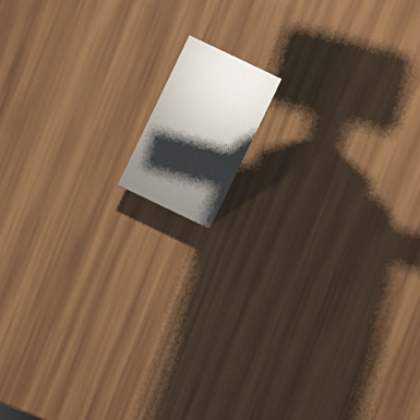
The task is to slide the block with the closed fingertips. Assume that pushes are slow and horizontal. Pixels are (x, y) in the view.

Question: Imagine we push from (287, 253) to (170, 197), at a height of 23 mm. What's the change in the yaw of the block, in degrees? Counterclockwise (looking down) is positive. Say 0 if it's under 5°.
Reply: -31

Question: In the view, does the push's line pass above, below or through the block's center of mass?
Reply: Below it

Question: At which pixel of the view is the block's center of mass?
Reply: (198, 137)

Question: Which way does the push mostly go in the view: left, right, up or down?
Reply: left
